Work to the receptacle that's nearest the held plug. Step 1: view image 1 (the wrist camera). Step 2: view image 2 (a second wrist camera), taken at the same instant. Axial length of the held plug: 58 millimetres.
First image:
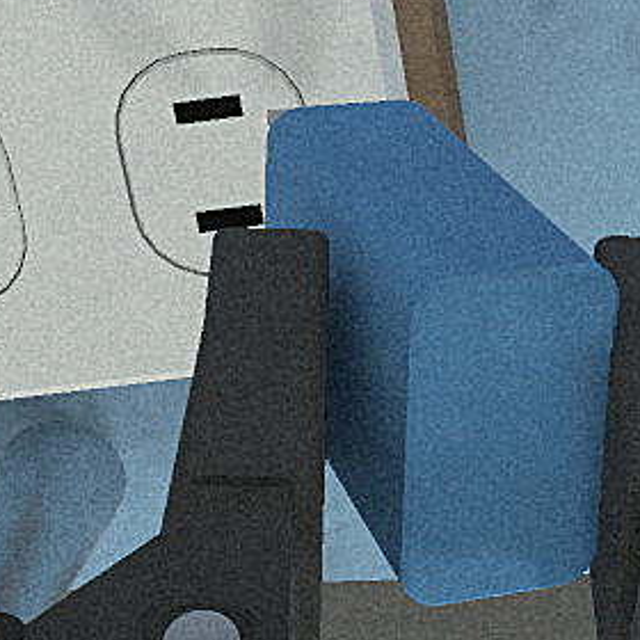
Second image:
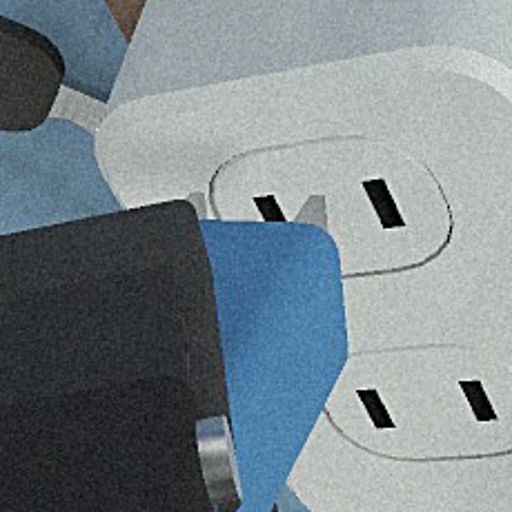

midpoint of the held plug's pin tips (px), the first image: (295, 173)
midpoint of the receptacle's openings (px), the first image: (219, 164)
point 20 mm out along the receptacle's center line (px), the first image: (191, 240)
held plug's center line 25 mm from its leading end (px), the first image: (372, 267)
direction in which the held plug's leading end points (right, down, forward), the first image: [-0.31, -0.27, 0.91]
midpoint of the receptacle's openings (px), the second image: (328, 211)
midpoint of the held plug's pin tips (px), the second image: (260, 220)
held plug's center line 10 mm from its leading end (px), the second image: (232, 261)
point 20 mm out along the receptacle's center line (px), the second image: (295, 349)
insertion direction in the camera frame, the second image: [0.28, -0.67, 0.69]
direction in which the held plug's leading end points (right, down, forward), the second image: [0.39, -0.36, 0.85]
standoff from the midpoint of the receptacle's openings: 11 mm
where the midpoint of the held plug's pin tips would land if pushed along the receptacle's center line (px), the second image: (279, 150)
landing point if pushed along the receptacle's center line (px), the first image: (304, 136)
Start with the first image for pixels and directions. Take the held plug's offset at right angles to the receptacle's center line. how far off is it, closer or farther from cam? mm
closer, 6 mm
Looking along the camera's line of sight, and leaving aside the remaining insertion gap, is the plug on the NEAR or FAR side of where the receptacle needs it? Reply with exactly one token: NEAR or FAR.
NEAR
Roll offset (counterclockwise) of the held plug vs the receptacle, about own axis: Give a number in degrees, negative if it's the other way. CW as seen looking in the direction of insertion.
-11
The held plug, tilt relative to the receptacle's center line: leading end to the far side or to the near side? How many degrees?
8° to the far side
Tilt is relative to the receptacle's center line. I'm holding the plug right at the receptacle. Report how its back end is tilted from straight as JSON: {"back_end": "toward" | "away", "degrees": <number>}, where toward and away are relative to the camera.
{"back_end": "toward", "degrees": 8}
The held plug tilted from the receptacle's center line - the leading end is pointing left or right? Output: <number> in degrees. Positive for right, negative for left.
-20
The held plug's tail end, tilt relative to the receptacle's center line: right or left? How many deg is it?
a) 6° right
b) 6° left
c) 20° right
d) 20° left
c
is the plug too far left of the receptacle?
no
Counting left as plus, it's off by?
-8 mm
